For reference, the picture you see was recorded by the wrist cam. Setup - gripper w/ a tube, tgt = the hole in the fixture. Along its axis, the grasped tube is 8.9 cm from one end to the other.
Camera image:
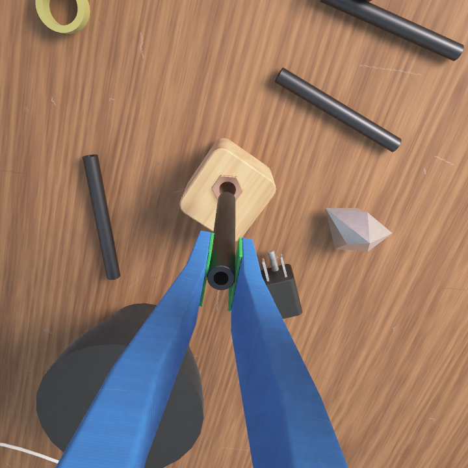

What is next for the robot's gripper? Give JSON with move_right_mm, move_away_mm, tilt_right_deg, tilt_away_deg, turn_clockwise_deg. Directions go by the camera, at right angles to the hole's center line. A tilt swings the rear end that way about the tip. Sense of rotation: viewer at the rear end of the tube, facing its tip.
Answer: {"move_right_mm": 0.0, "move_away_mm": 0.0, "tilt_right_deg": 0, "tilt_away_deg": -1, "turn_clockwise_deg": 0}

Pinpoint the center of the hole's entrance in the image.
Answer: x=227, y=189

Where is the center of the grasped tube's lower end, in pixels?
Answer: x=226, y=200

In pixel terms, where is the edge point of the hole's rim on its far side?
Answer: x=226, y=197

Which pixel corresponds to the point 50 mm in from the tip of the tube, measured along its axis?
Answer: x=224, y=236

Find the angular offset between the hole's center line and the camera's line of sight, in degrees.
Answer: 16.0 degrees

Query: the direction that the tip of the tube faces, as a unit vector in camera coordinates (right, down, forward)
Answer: [0.00, -0.37, 0.93]

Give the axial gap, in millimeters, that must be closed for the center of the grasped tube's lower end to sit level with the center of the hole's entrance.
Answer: 21.4 mm

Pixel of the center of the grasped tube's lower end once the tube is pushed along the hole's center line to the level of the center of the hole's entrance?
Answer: x=227, y=189

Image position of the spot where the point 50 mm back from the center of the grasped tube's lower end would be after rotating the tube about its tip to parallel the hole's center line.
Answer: x=224, y=235

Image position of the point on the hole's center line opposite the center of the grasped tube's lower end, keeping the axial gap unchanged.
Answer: x=226, y=200

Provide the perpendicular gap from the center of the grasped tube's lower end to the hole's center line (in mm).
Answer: 0.0 mm
